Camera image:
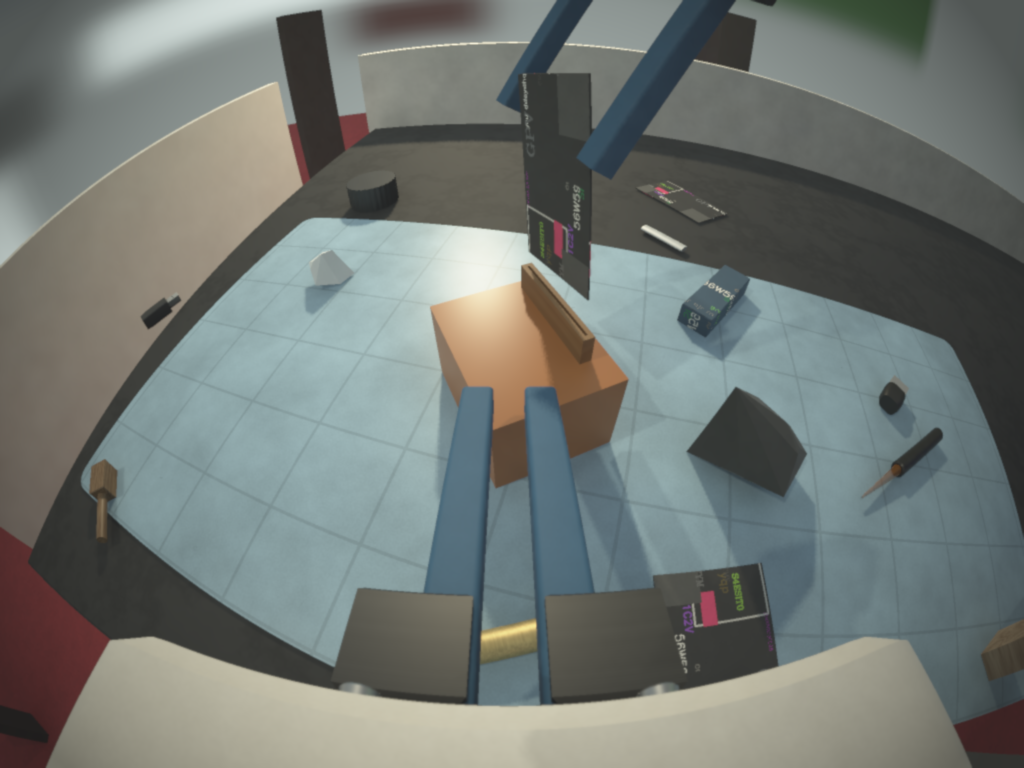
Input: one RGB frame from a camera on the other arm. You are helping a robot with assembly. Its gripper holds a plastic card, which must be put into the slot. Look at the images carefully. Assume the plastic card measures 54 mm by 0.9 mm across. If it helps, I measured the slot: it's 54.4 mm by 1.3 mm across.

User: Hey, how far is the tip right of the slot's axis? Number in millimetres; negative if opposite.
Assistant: -0.3
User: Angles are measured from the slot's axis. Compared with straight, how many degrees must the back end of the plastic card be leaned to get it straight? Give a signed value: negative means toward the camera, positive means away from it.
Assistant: -8°
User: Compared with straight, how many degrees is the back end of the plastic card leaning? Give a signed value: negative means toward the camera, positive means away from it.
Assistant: +8°
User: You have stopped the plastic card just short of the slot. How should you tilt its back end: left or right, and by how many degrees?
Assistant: Right, 4°
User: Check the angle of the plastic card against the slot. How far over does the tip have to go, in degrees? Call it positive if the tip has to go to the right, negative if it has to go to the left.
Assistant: -4°
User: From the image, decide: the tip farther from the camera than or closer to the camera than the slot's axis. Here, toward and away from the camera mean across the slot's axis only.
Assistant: farther
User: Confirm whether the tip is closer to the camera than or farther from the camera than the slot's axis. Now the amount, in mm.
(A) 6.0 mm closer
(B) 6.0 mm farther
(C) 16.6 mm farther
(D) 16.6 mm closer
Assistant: B
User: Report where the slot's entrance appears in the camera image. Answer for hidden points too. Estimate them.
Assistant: (554, 297)
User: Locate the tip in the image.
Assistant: (555, 273)
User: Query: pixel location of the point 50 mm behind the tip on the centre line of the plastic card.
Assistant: (553, 162)
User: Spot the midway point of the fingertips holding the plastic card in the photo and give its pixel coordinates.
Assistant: (545, 131)
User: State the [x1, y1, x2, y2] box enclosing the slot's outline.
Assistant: [528, 266, 586, 334]
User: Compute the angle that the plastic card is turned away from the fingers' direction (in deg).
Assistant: 32°
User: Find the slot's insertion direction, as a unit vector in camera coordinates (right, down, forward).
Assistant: [0.01, 0.66, 0.75]
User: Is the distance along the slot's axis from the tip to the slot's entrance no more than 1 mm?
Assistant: no
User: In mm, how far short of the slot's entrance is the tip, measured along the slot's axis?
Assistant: 8.7 mm
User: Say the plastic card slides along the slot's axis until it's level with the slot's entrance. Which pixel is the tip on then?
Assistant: (554, 289)
